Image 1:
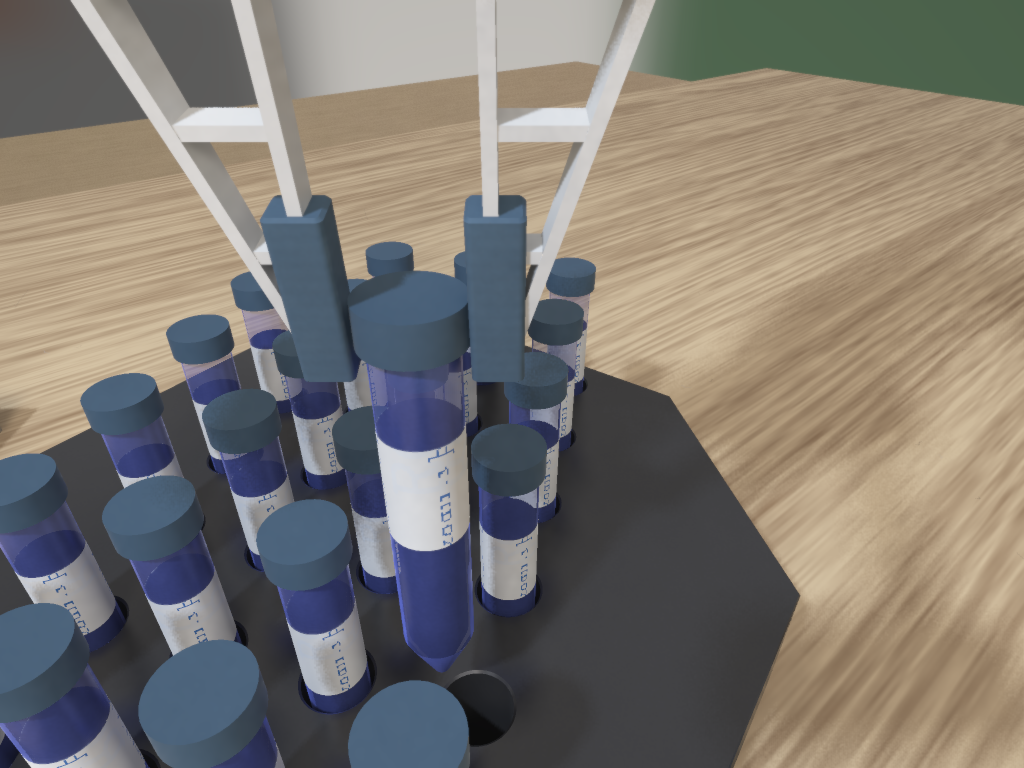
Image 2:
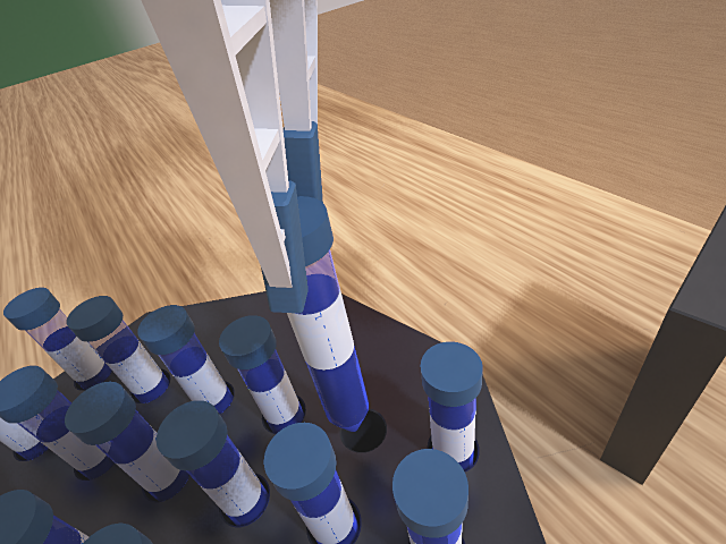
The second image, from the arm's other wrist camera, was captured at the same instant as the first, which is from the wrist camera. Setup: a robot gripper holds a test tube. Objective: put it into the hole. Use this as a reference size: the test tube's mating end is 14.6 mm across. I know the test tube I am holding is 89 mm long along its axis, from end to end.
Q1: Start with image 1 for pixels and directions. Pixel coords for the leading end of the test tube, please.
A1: (442, 664)

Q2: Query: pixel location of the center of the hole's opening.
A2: (476, 706)

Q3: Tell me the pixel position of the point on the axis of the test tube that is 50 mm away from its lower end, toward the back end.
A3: (427, 496)

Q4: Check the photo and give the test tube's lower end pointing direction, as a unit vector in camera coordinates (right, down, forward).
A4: [0.00, 0.83, 0.56]

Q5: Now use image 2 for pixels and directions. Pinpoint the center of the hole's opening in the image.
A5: (363, 429)

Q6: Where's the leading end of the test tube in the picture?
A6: (353, 427)

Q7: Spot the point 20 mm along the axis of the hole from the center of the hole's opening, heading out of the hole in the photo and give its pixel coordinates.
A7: (355, 401)

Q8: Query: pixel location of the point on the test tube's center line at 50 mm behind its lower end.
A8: (324, 335)

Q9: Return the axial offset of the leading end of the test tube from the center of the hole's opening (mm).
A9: 15.0 mm

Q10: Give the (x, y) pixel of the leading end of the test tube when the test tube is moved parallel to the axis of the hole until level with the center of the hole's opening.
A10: (359, 447)

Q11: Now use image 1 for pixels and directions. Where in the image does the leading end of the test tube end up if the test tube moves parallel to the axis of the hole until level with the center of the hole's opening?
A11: (445, 703)

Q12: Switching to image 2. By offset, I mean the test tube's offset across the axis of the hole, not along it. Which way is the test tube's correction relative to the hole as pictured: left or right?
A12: Right

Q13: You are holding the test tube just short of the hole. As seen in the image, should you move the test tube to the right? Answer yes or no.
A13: Yes

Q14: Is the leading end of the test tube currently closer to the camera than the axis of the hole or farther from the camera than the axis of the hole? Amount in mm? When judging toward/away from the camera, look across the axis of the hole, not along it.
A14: closer, 6.4 mm

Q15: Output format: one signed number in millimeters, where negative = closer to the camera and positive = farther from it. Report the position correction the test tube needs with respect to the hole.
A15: 6.4

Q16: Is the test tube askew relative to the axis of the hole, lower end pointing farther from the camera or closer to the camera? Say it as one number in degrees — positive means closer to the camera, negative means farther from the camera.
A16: 0.0

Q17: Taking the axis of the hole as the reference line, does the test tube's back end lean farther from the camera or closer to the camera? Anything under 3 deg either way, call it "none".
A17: none
